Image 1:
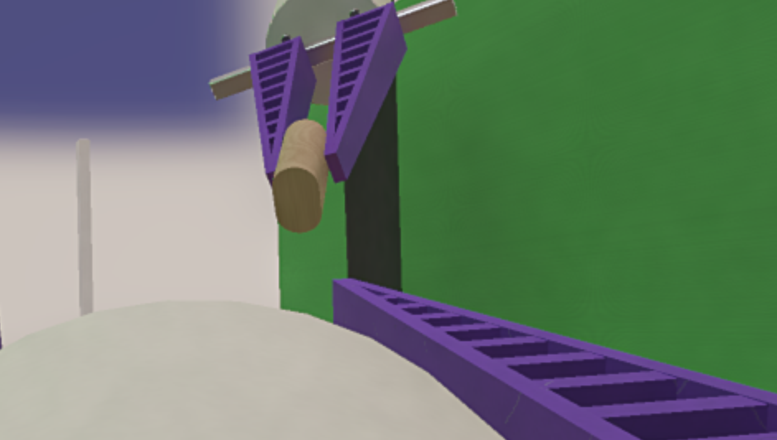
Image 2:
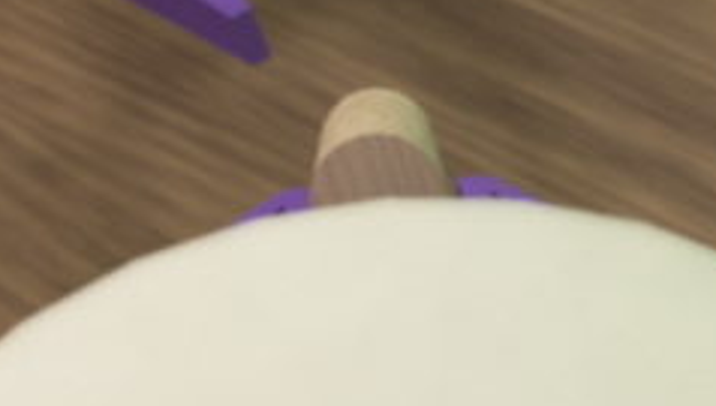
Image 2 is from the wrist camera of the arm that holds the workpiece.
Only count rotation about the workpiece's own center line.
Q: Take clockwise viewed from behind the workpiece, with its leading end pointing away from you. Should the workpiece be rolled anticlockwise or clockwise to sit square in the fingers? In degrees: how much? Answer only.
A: 14 deg clockwise
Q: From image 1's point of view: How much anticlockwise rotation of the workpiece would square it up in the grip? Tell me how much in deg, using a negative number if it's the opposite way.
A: 14
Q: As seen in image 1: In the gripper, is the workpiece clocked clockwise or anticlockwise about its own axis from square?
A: clockwise
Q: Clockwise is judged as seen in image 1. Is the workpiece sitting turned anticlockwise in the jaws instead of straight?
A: no
